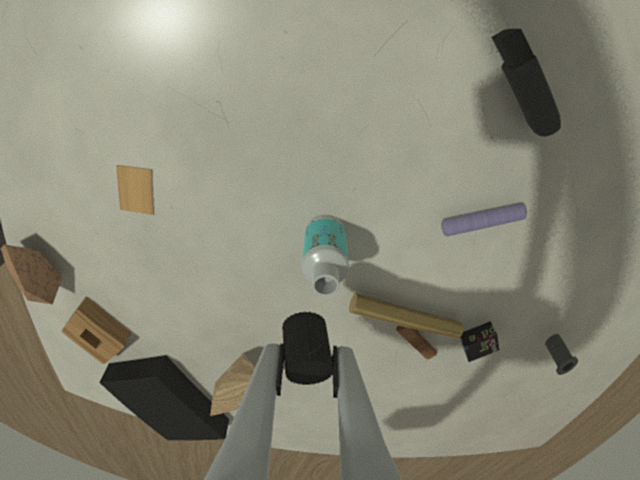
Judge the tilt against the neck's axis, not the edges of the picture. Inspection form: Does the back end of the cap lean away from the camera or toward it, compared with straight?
The back end leans 6.1° away from the camera.

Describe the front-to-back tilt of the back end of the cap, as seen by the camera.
Leaning away from the camera

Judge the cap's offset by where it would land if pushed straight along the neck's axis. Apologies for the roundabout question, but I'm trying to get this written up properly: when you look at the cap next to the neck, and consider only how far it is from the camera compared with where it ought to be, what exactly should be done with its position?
Move it closer to the camera

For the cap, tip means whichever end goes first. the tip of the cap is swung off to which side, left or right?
left

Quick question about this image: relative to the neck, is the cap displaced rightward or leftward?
It's displaced leftward.

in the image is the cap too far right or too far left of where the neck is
too far left

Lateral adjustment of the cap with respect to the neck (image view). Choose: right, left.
Right
